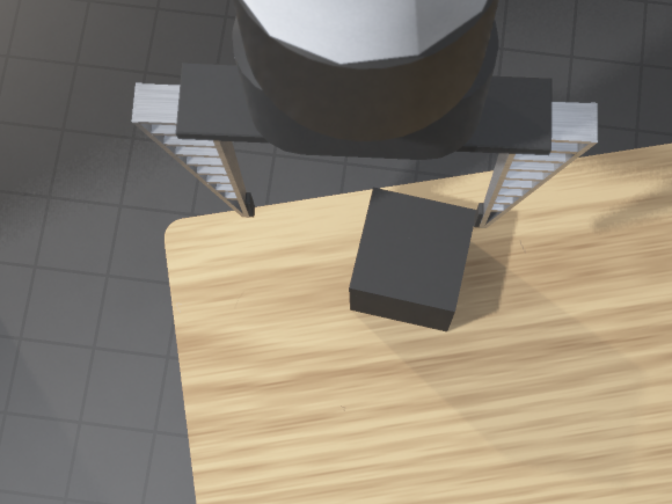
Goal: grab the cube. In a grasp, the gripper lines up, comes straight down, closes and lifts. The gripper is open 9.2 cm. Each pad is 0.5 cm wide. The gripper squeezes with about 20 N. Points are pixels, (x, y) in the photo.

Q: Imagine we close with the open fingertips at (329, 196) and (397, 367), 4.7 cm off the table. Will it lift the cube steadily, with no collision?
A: No
